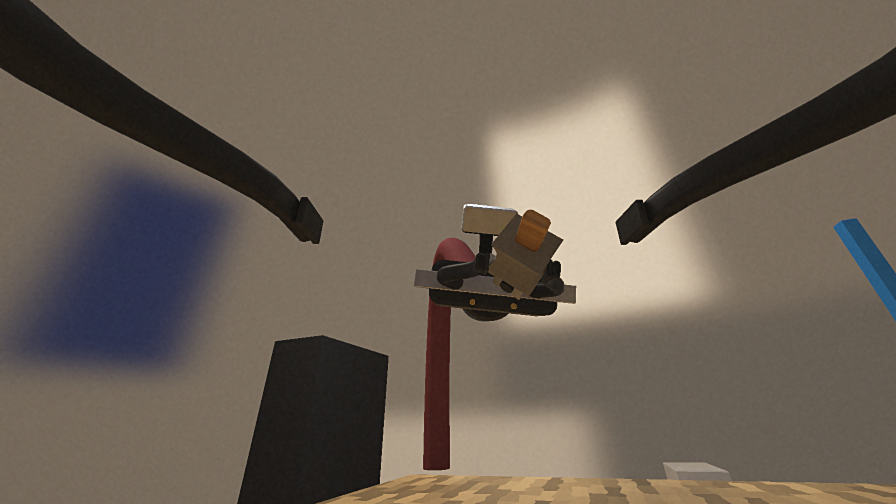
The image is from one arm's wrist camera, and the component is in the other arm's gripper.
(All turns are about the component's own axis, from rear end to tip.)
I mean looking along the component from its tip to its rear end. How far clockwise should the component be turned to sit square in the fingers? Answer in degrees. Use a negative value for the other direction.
-31
